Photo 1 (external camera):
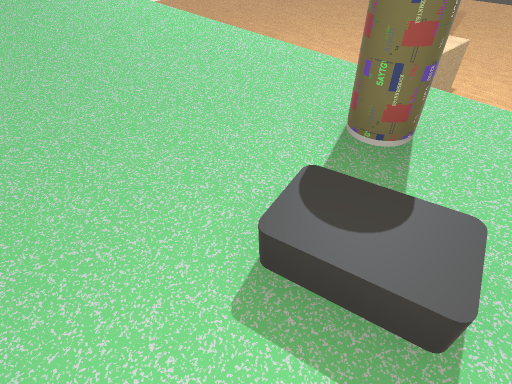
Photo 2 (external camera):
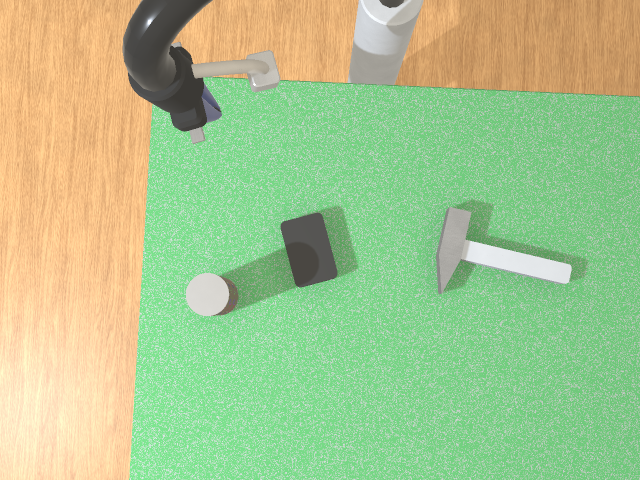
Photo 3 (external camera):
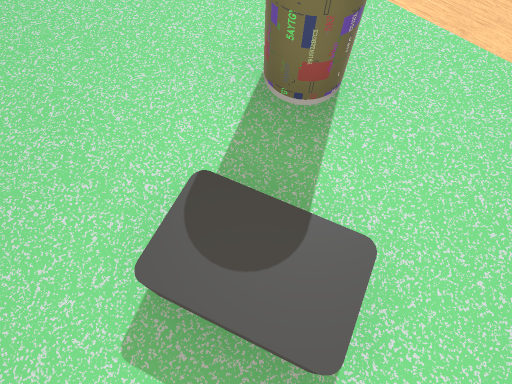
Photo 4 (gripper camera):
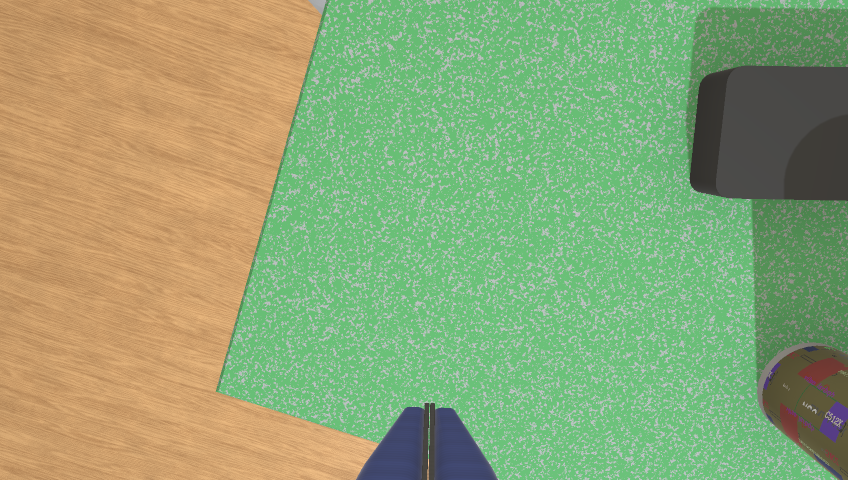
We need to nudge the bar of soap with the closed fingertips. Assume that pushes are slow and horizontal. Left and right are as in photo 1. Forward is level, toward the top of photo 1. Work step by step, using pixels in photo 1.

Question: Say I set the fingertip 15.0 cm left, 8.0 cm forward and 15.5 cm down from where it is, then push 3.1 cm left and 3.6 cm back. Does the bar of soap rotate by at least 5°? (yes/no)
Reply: Center of mass: [364, 243]
Path: [409, 173] to [372, 220]
Looking along the push, its line passes 0.1 cm right of the center of mass.
That leaves almost no lever to turn it.
Answer: no
